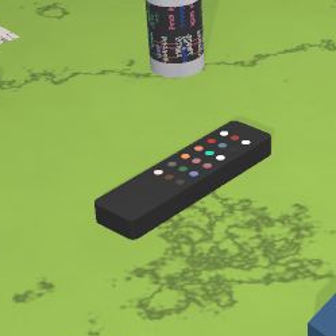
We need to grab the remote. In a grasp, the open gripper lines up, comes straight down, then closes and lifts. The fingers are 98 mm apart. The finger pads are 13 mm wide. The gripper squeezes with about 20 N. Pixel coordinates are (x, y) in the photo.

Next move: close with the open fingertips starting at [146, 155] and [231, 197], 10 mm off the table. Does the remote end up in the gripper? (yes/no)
yes
